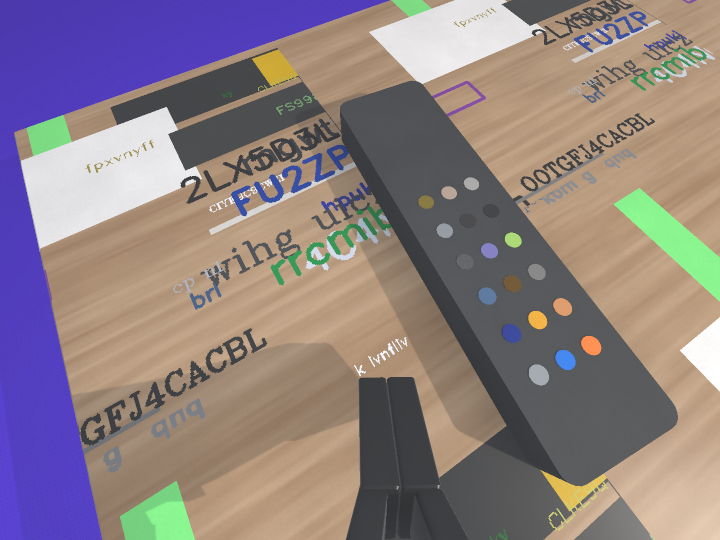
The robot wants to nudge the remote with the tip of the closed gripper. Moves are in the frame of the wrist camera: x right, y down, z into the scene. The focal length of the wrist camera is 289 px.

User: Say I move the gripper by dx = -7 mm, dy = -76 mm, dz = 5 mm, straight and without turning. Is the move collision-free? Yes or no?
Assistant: Yes
